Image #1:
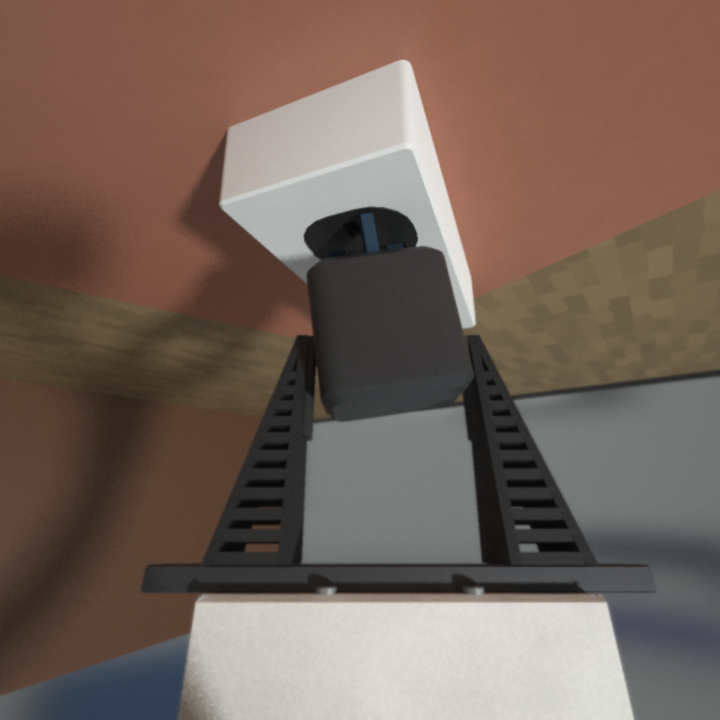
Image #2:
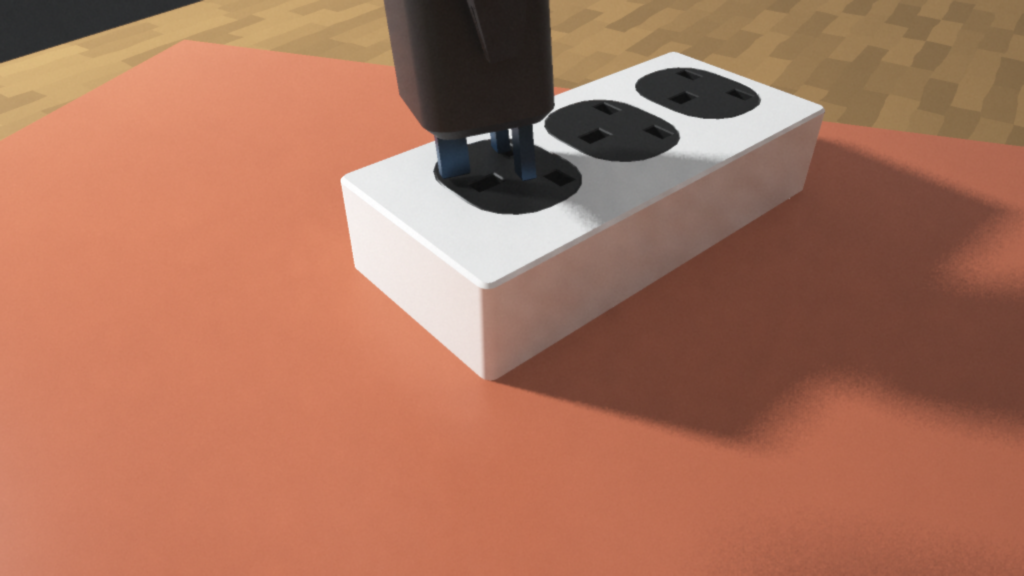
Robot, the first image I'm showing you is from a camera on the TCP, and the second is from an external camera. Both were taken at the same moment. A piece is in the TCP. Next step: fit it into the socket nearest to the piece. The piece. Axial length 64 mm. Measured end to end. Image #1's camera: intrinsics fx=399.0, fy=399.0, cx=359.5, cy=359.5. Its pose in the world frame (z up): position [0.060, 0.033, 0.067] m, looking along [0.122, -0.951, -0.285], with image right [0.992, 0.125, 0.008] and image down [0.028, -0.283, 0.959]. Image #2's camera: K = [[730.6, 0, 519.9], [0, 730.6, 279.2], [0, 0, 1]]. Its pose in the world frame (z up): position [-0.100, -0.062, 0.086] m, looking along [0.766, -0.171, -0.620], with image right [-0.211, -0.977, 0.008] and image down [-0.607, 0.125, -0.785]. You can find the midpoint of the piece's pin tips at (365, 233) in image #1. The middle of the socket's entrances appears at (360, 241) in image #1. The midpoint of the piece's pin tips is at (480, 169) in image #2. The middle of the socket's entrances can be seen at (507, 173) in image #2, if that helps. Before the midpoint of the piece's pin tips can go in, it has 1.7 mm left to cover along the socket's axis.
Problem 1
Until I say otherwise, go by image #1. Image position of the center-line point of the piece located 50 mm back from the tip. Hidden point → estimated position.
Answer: (389, 364)
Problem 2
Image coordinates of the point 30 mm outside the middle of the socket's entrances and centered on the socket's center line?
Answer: (361, 314)
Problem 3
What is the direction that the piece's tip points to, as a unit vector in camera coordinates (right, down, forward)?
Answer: [-0.14, -0.94, 0.32]
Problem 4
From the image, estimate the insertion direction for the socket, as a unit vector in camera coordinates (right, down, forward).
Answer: [-0.01, -0.96, 0.28]
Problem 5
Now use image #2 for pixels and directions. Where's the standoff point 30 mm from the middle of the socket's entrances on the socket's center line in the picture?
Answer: (506, 71)
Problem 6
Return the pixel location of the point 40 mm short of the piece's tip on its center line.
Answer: (464, 22)
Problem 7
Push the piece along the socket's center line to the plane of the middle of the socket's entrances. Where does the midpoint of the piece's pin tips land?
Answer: (481, 174)
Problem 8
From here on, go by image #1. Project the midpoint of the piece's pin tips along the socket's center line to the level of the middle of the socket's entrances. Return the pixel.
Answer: (365, 229)
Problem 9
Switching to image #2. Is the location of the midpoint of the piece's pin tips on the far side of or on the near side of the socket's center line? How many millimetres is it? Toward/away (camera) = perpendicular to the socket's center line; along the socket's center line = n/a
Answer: near side, 0.5 mm
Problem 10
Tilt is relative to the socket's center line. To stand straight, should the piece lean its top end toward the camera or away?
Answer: toward
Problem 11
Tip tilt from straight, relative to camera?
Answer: 6.8° toward the camera.
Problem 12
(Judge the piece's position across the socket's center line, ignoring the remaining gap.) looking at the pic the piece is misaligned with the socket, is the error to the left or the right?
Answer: to the left
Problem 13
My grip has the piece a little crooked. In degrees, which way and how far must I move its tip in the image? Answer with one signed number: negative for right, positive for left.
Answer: 4.6°
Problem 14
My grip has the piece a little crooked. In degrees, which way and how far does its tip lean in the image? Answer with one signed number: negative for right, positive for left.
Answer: -4.6°
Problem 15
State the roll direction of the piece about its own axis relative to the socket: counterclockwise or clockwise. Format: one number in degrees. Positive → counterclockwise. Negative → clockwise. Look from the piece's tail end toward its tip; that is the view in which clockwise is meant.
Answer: -21.9
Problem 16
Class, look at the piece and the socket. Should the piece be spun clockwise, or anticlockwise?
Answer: anticlockwise
